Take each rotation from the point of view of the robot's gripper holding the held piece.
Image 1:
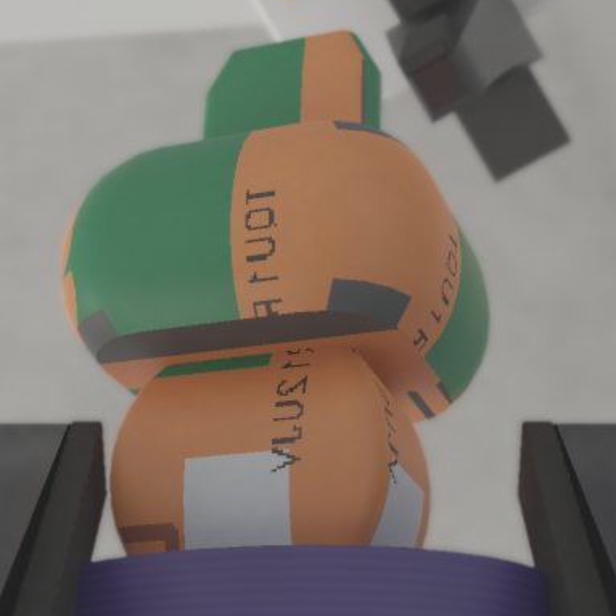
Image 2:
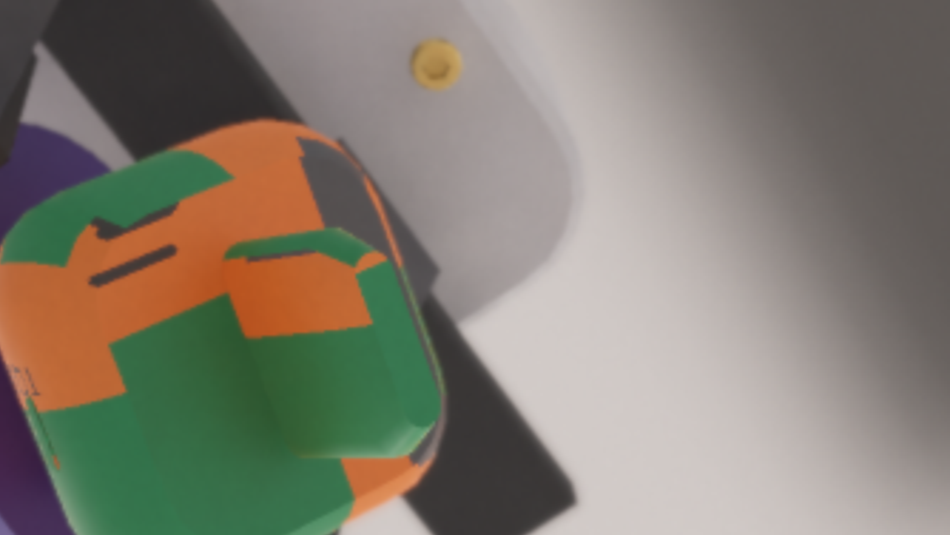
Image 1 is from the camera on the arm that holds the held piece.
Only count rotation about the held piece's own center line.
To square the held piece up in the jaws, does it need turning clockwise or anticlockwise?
Clockwise

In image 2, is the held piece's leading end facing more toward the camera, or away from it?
Toward

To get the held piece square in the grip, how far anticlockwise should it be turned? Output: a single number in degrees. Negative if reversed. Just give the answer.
-20
